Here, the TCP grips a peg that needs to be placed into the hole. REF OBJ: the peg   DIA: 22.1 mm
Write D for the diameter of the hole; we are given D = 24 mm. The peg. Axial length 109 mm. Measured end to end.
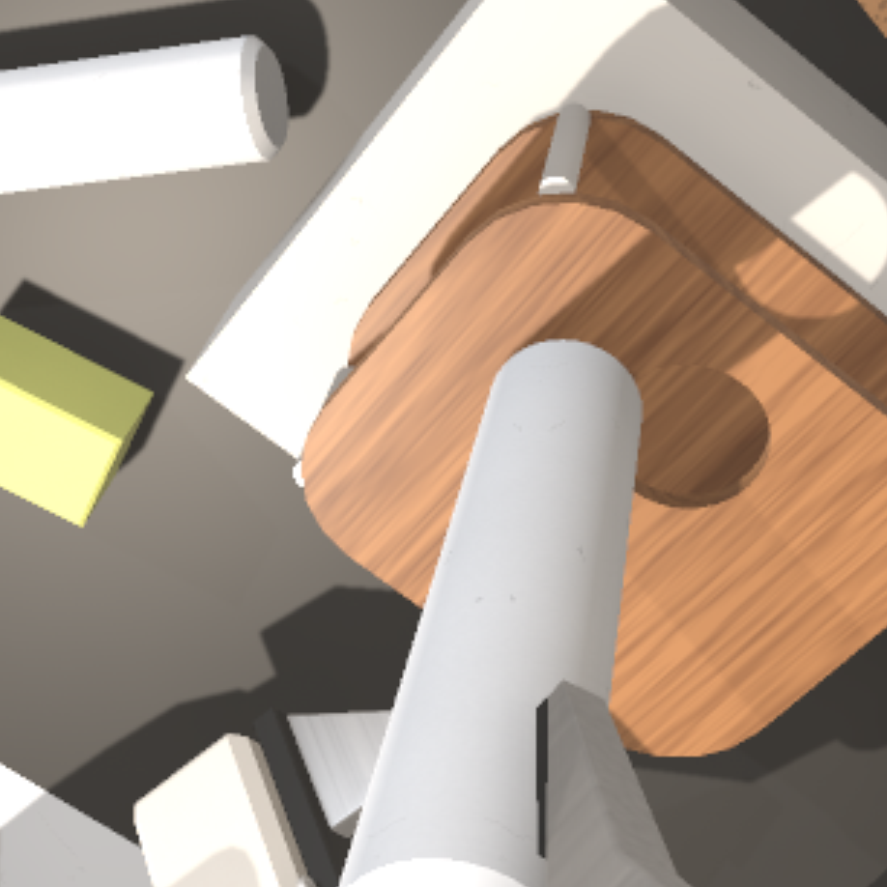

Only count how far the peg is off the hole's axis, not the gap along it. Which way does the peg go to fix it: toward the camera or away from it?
Away from the camera, 3.9 mm.

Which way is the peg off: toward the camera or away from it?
Toward the camera, 3.9 mm.

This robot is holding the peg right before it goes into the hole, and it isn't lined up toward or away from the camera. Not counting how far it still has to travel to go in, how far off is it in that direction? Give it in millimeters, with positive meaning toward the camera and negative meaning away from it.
+3.9 mm

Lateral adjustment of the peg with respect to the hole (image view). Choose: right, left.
Right

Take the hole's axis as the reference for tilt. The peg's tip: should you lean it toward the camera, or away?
toward

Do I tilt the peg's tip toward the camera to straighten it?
Yes.
